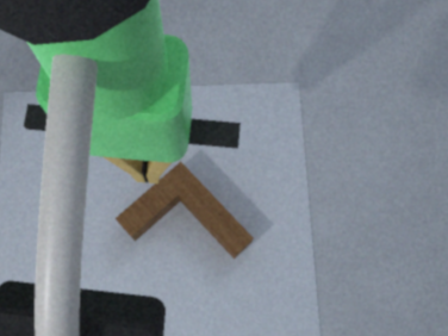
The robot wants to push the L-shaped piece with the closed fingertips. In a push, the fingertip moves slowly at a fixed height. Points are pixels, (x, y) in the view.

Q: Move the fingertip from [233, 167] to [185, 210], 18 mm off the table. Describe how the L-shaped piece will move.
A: It slides along with almost no turn.
